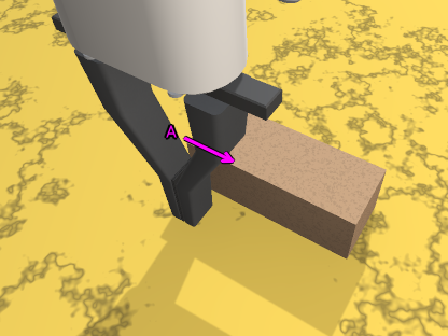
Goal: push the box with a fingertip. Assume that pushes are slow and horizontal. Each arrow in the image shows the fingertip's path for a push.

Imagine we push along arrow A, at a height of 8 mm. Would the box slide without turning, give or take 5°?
Yes
